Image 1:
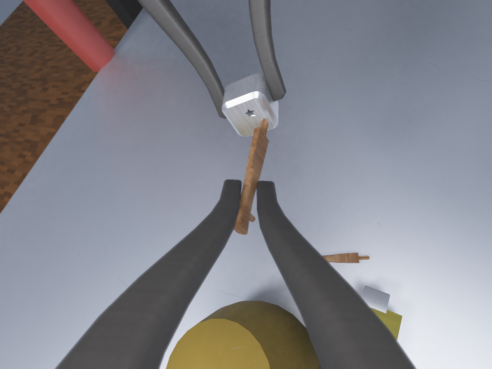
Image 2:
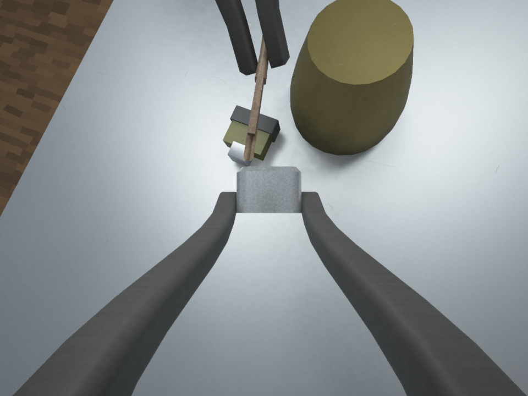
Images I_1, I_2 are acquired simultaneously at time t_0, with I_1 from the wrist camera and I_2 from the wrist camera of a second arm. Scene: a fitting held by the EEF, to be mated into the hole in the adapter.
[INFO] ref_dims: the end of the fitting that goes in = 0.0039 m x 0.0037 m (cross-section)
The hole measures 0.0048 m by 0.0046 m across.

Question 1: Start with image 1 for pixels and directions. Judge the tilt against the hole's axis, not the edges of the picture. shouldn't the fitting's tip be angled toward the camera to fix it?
no
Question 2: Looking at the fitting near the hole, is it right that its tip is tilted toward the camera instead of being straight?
Yes
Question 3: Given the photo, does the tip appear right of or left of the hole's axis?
right
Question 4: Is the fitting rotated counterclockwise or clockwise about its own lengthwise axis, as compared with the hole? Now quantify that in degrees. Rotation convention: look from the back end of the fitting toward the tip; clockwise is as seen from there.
Hard to tell from this view: probably between 22° clockwise and 15° counterclockwise. I'd look again from closer, or from another side.
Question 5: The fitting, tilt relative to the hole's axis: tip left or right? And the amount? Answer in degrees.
8° right
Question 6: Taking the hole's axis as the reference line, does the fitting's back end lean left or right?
left
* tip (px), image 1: (265, 119)
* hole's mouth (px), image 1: (249, 113)
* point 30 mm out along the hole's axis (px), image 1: (245, 161)
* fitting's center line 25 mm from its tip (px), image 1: (255, 162)
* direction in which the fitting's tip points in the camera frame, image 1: [0.20, -0.84, 0.51]
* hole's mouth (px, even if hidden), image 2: (265, 169)
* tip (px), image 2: (248, 160)
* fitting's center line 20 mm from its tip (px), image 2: (256, 109)
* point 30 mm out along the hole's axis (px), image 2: (265, 88)
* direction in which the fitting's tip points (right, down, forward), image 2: [-0.15, 0.99, -0.04]
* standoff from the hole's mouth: 4 mm
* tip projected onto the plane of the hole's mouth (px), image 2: (248, 170)
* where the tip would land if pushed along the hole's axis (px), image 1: (265, 114)
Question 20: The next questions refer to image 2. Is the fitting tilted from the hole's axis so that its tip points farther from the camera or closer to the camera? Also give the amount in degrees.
0°
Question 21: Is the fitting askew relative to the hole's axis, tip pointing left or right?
left
